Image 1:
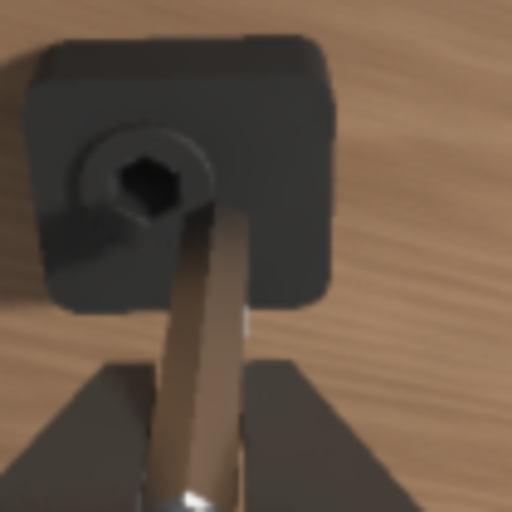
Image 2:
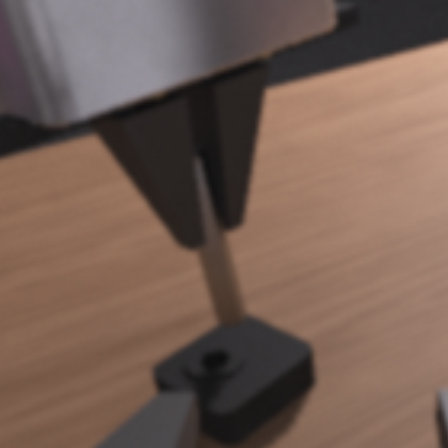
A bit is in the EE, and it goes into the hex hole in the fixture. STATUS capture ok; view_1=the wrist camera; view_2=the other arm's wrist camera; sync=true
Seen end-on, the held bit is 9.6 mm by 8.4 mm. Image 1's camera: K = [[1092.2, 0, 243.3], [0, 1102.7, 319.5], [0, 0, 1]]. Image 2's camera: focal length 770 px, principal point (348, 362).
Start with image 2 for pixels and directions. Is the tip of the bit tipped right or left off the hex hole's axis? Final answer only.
Right

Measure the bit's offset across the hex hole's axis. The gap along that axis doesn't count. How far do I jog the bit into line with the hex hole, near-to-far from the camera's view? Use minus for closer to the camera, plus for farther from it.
-5.4 mm

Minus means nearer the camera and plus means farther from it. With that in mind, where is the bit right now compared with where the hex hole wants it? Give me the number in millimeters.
+5.4 mm

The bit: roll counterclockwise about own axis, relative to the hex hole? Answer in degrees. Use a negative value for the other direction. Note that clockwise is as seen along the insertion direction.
-1

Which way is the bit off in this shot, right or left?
It's off to the right.
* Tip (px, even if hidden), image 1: (216, 229)
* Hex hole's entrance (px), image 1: (146, 190)
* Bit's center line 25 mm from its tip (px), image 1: (206, 337)
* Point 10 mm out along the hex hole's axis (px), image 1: (141, 228)
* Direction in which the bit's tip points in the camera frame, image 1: [0.02, -0.54, 0.84]
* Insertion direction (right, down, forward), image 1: [-0.02, -0.58, 0.81]
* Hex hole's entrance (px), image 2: (214, 359)
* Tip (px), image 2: (232, 319)
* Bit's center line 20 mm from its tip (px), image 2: (217, 265)
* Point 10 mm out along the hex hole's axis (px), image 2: (208, 334)
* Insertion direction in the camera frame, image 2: [0.06, 0.78, 0.62]
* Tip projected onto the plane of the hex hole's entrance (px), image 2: (237, 345)
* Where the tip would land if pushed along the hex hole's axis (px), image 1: (216, 190)
